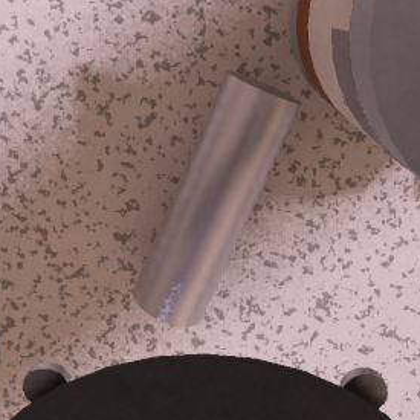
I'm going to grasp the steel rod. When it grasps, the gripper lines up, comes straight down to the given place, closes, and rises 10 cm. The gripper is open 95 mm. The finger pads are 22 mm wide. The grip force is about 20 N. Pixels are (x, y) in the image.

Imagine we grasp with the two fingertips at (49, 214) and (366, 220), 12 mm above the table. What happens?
It's held firmly, and lifts cleanly.
